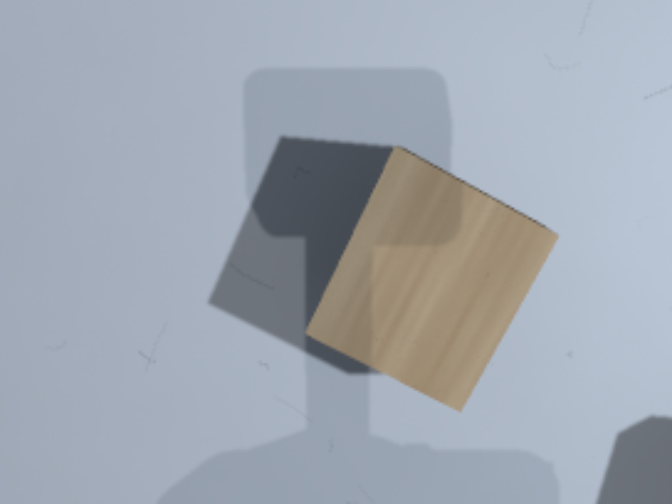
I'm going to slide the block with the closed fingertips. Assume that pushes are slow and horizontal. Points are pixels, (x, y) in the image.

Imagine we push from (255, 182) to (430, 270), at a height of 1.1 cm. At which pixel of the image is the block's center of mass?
(430, 275)

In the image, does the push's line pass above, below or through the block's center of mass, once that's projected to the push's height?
Through it

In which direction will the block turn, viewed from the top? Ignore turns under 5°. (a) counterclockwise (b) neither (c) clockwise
b
